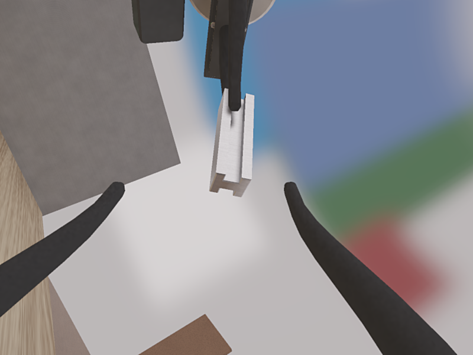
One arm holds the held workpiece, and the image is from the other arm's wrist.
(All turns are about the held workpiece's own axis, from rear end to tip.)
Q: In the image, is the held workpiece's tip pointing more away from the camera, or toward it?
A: Toward

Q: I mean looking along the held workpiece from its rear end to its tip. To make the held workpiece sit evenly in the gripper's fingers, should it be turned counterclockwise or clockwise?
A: Clockwise

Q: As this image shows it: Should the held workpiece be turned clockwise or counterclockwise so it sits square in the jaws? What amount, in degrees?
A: 5° counterclockwise
